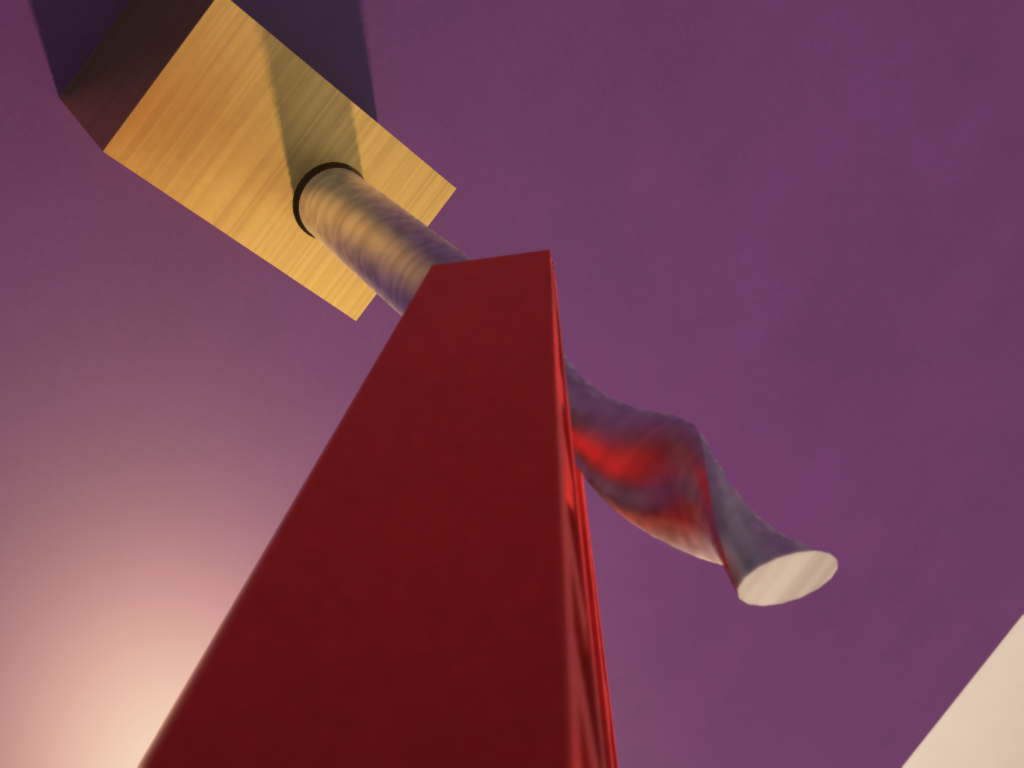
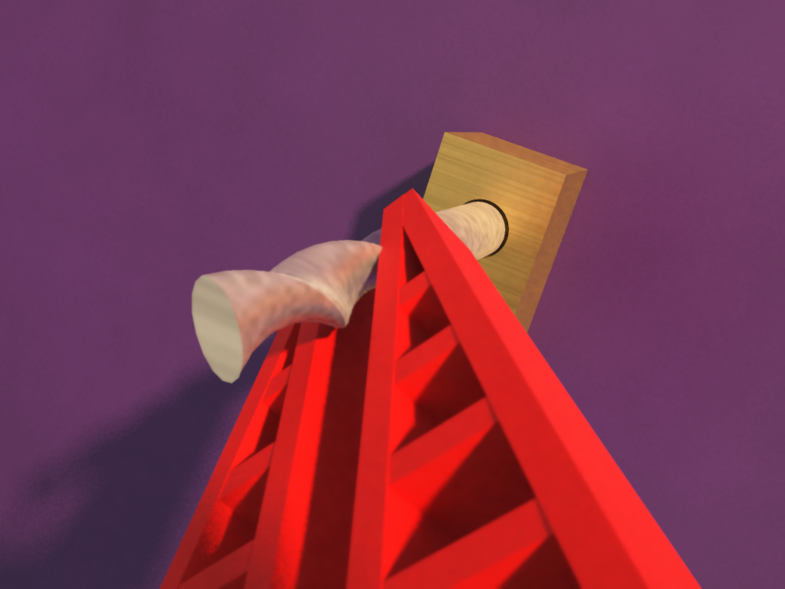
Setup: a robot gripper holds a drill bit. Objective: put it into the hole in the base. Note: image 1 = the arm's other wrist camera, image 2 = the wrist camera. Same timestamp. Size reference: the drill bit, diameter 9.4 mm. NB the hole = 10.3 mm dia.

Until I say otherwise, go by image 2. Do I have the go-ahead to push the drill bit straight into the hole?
Yes. It's lined up and straight, so push it straight in.
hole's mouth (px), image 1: [331, 201]
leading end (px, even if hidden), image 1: [331, 202]
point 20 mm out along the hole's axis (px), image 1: [396, 255]
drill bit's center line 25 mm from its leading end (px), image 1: [415, 271]
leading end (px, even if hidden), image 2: [479, 228]
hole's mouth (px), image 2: [479, 228]
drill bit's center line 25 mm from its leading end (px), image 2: [436, 245]
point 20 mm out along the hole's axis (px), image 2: [446, 241]
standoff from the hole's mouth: 0 mm
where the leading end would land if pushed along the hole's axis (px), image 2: [479, 228]
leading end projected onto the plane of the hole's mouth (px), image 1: [331, 201]
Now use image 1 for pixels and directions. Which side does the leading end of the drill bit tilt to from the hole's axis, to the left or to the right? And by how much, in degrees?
0°
